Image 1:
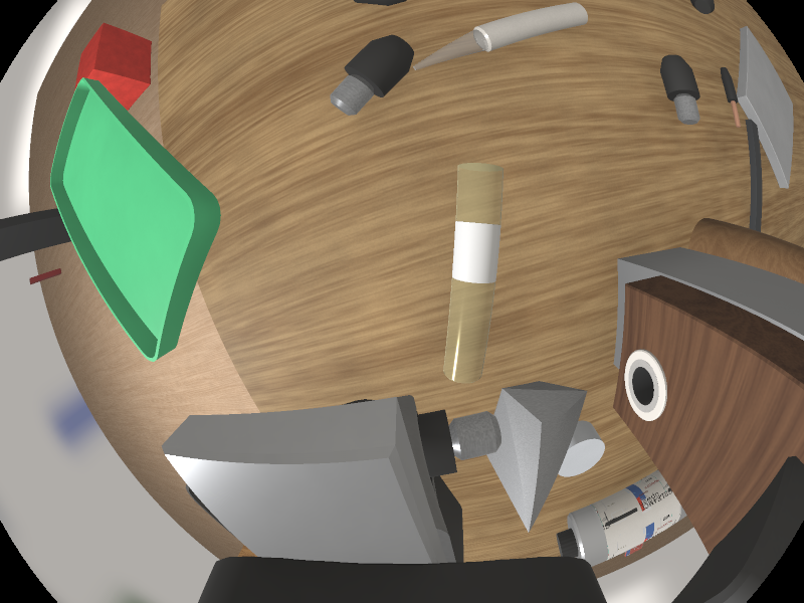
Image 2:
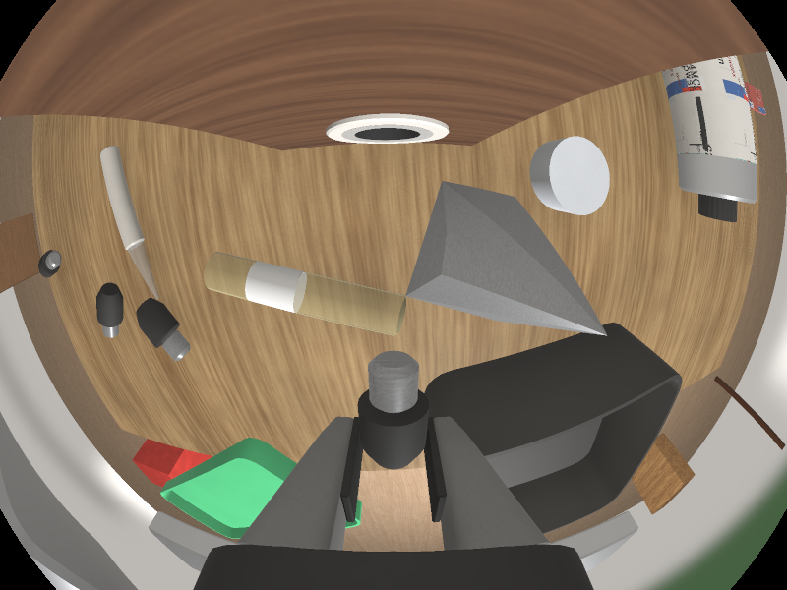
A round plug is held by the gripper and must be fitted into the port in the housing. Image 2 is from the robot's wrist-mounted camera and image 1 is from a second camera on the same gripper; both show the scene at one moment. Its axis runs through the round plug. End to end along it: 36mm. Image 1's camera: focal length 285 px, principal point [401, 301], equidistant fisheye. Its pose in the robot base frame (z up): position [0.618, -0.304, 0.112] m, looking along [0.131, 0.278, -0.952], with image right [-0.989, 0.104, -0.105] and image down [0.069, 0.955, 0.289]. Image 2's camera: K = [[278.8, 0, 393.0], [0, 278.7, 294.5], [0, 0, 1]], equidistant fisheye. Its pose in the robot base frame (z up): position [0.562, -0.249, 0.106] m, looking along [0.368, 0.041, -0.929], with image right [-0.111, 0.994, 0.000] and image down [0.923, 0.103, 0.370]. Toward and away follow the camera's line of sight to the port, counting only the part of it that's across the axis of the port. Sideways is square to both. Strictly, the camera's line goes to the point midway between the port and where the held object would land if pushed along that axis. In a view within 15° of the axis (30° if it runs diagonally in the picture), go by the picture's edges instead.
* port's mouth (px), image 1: [642, 386]
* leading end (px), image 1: [497, 430]
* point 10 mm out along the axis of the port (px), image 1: [619, 394]
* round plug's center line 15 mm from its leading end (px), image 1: [447, 441]
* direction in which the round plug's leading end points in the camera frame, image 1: [0.98, -0.20, -0.06]
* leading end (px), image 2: [393, 358]
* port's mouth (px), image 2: [387, 134]
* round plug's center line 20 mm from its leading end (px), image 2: [393, 419]
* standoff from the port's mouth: 52 mm
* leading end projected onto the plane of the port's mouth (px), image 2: [391, 134]
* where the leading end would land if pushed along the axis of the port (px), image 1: [642, 388]

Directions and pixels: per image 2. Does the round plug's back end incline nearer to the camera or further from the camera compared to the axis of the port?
nearer

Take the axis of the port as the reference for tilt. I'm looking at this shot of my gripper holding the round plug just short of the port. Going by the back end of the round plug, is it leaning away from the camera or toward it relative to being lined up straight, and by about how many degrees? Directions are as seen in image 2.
Toward the camera, 6°

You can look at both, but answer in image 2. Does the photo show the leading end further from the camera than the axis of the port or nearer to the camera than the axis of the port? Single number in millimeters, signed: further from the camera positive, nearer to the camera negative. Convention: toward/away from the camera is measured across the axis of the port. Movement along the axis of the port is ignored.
0
